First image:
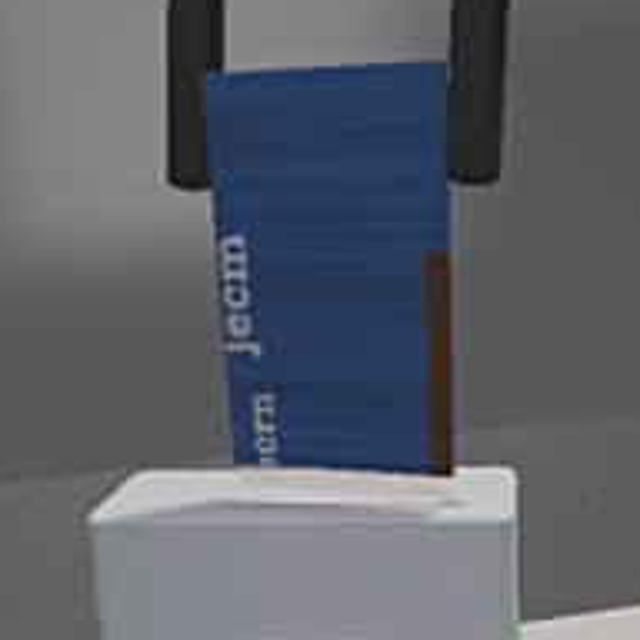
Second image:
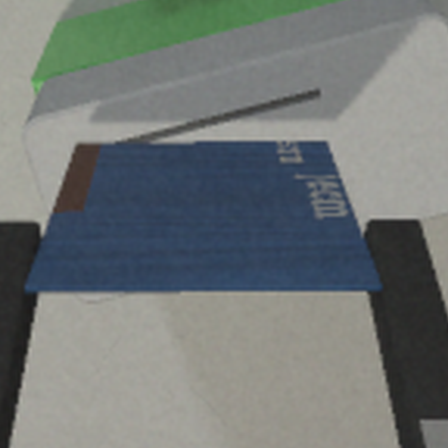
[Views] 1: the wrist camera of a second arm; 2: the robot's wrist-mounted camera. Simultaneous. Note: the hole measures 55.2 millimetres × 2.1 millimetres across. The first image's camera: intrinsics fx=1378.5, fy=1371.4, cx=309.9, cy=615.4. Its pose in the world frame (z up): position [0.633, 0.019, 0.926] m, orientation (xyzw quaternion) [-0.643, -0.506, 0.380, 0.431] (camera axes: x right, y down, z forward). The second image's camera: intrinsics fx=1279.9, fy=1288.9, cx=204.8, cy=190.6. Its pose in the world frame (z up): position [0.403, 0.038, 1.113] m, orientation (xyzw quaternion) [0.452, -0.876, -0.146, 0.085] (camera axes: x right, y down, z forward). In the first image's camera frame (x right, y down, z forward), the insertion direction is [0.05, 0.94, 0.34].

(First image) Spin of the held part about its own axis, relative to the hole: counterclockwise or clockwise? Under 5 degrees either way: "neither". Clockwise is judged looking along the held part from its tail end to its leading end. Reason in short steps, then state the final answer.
Across its leading end, its midline runs from [240, 464] to [448, 477]
Matched to the hole, that would run from [231, 472] to [454, 469]
So it's rolled about 15° clockwise
Answer: Clockwise
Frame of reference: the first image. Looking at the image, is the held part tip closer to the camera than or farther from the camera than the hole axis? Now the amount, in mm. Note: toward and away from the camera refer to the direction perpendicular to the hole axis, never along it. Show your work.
The first image: leading end at [341, 470], hole at [341, 505]
The second image: leading end at [201, 143], hole at [198, 124]
Let g be the gap along the axis, d the offset away from the first image's camera, and s the offset to the right in the first image
s ≈ 0.3 mm
In the first image it looks 7.9 mm out along the axis: 0.96 g + 0.26 d = 7.9
In the second image it looks 4.1 mm out along the axis: 0.28 g + 0.9 d + 0.34 s = 4.1
Solving: g = 7.7 mm, d = 2.1 mm
Answer: Farther, 2.1 mm
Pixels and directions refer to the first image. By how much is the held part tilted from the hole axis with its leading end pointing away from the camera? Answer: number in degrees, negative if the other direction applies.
3
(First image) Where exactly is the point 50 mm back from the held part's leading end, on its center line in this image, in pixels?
[329, 246]
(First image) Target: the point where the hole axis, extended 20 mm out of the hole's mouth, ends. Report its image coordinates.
[337, 419]
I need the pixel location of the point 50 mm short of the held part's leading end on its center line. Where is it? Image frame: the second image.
[202, 215]
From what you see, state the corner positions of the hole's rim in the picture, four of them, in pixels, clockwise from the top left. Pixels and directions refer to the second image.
[78, 151], [318, 88], [320, 97], [81, 159]
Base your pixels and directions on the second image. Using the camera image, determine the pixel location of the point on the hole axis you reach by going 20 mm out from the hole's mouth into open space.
[200, 152]
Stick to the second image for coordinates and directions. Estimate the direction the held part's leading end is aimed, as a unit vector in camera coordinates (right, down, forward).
[-0.01, -0.29, 0.96]
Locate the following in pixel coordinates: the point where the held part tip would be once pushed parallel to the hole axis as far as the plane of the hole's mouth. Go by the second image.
[201, 133]
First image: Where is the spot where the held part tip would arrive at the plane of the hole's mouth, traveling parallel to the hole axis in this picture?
[342, 502]
